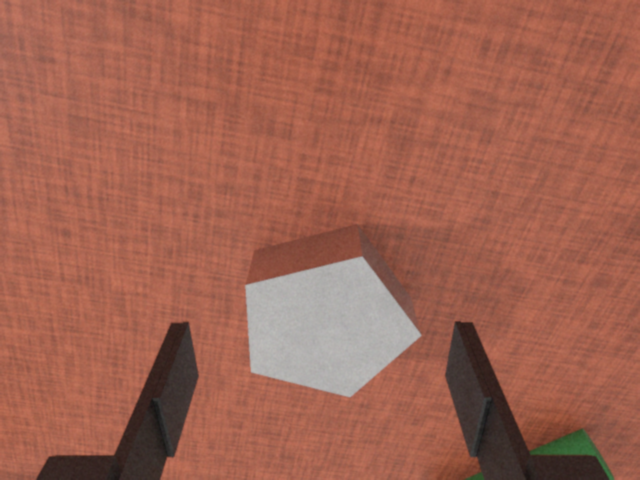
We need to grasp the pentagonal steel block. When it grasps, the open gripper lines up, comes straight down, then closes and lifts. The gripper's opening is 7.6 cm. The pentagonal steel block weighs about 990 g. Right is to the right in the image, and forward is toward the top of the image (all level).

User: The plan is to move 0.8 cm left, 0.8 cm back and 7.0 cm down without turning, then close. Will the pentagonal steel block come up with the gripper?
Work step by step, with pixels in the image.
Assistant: Open fingertips: (216, 250) and (389, 250)
Their height above the table: 1.5 cm
Way in: clear.
The fingers overlap it by 1.4 cm from their tips.
They meet a corner or a slope.
That's too steep for friction to hold.
Answer: No.
